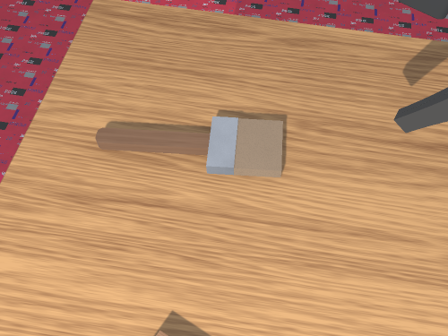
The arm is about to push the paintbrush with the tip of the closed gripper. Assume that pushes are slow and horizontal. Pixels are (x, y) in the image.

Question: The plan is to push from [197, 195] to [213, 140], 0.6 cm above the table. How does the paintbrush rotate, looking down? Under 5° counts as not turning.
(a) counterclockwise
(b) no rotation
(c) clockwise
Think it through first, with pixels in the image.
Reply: In the image, it goes mostly up.
The center of mass is at [213, 144].
The push's line passes through the center of mass.
Pushing up, through the center of mass, slides it with almost no turn.
Answer: b
